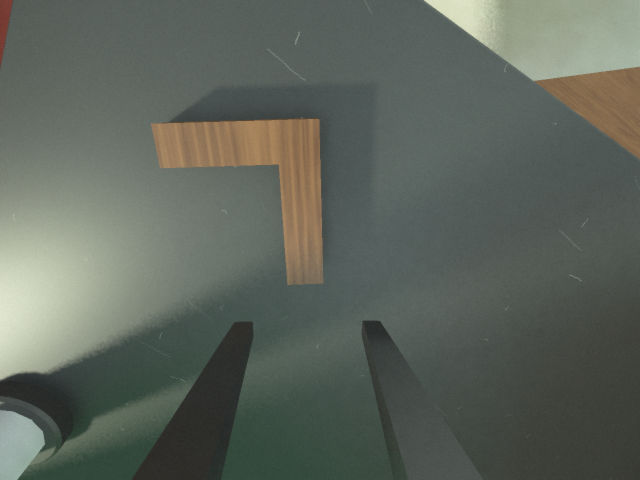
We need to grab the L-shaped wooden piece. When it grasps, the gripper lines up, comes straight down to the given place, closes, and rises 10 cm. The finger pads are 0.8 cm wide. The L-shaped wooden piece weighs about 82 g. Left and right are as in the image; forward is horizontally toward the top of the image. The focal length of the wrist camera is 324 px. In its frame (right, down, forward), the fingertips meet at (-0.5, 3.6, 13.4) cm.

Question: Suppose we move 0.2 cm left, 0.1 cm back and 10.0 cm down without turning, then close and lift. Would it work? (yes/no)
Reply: no

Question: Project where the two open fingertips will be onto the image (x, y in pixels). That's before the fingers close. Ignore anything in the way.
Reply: (272, 240) and (336, 240)

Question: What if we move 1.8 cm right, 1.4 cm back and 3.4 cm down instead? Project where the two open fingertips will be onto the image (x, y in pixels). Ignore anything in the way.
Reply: (300, 308) and (385, 308)

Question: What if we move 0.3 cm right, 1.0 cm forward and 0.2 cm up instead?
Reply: (258, 309) and (371, 308)

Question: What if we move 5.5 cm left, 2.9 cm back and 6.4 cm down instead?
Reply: (184, 303) and (257, 303)
